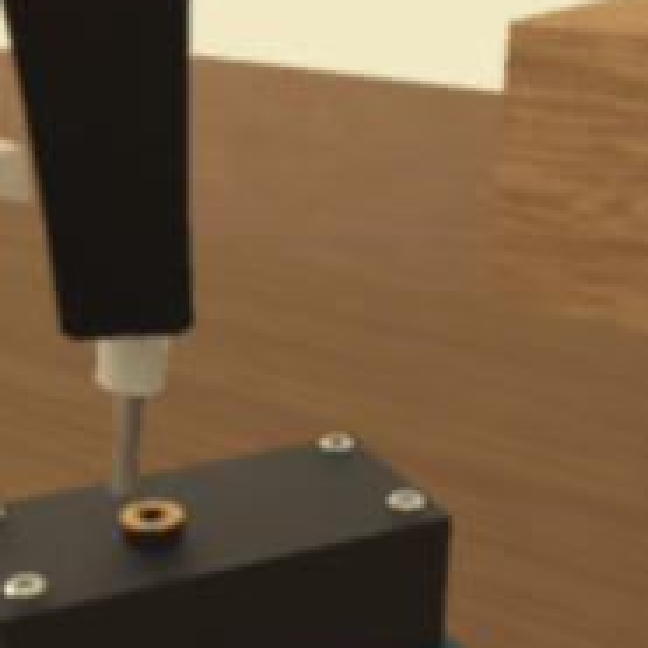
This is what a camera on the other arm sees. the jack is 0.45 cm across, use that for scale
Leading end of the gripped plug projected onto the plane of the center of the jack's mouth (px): (123, 496)
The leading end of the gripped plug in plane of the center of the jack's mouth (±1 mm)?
Yes
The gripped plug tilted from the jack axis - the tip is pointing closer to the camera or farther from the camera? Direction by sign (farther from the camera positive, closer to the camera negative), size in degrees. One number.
-1
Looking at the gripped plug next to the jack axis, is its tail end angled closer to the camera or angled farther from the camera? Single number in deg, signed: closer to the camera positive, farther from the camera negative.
-1
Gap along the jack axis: 0.4 mm
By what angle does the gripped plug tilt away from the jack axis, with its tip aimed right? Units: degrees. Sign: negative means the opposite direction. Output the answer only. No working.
-9
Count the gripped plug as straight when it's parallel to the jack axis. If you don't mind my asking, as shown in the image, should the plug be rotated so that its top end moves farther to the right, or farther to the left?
Its top end should move 9° farther to the left.
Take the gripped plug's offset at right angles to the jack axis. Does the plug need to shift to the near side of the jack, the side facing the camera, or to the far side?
near
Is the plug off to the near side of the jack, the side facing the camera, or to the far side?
far
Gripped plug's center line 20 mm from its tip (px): (131, 369)
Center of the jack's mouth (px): (151, 515)
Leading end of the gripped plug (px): (123, 494)
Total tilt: 9°
